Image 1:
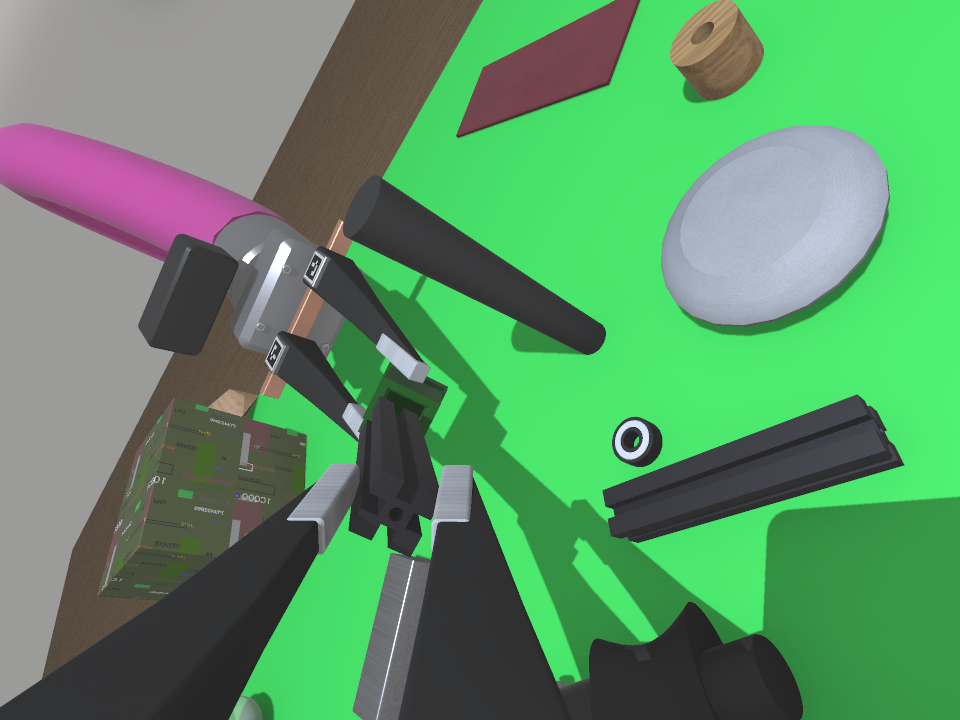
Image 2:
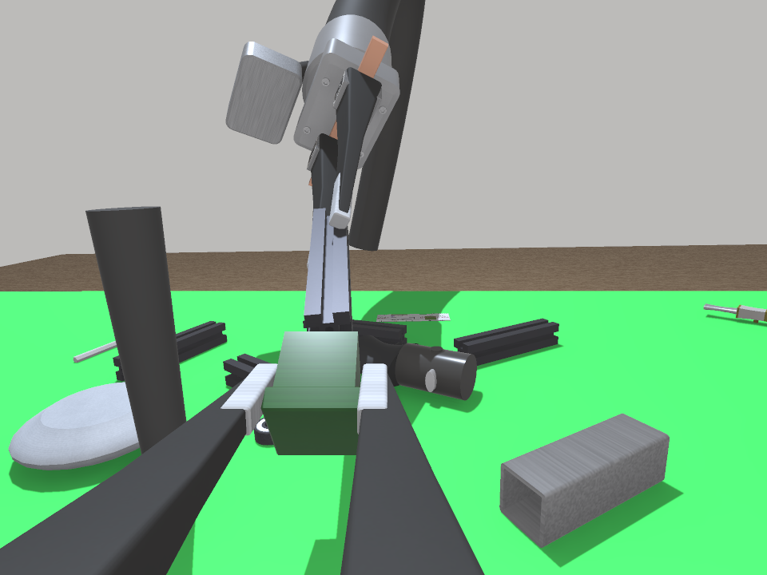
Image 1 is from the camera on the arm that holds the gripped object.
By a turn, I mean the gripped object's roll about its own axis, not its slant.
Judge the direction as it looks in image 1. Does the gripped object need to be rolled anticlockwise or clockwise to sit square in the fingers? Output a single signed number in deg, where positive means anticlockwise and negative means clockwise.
29
